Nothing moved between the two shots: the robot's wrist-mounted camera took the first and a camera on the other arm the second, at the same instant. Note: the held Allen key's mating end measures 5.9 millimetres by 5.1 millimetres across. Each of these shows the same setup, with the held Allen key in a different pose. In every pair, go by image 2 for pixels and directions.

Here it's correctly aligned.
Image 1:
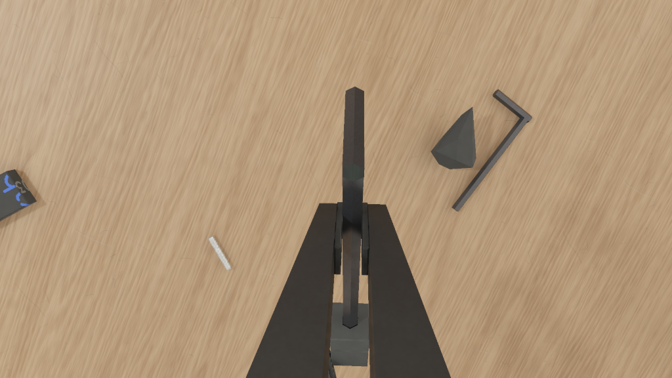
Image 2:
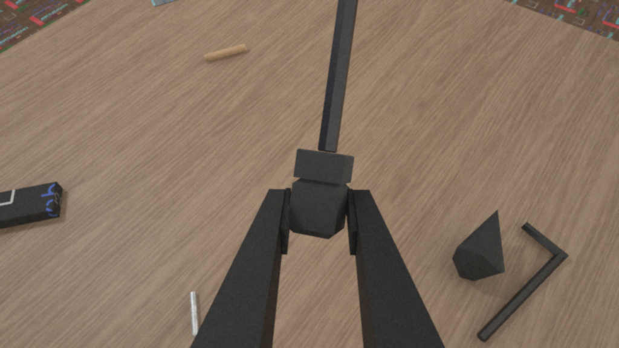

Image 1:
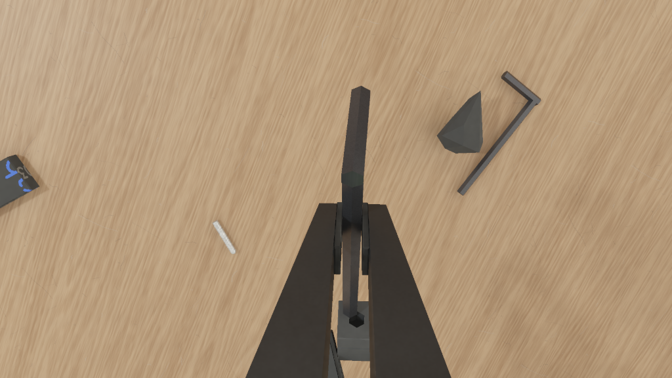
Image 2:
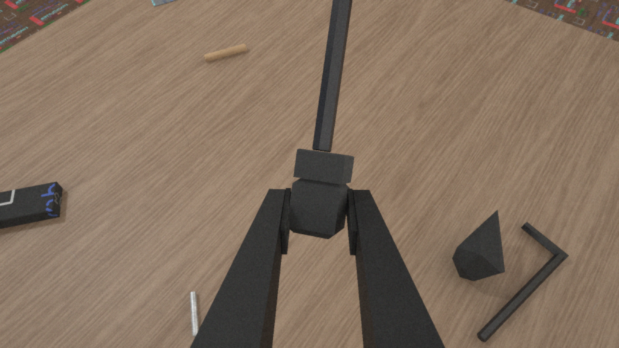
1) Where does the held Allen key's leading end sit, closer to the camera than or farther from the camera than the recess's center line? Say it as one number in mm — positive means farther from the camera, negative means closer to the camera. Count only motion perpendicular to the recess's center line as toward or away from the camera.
4
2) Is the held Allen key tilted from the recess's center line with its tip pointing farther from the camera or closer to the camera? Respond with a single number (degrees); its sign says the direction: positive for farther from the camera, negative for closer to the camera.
0
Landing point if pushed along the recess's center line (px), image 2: (321, 151)
